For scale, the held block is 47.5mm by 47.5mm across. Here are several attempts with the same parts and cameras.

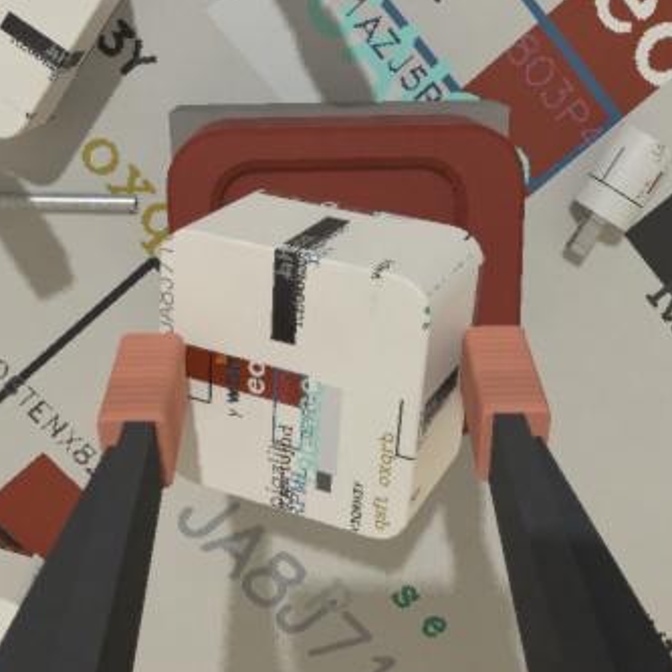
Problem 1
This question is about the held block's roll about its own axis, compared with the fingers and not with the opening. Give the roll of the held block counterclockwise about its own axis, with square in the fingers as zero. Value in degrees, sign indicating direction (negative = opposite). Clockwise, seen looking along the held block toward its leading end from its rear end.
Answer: -5
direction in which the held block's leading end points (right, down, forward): [0.41, -0.37, 0.84]

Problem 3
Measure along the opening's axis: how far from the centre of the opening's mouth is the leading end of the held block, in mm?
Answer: Unclear when looking along the axis: probably 25 to 49 mm. A look from the side would help.

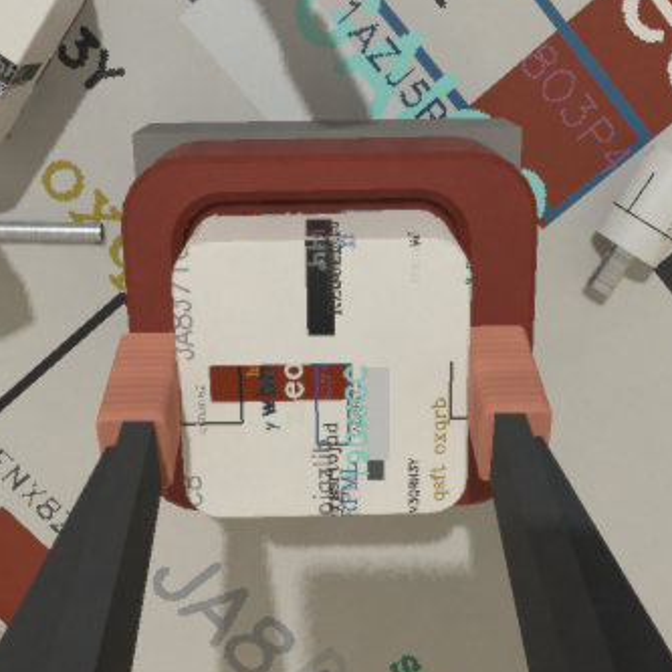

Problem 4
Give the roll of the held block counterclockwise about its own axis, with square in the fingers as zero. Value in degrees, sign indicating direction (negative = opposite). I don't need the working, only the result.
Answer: 0
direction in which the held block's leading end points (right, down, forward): [-0.02, -0.30, 0.96]
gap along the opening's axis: 0.1 mm
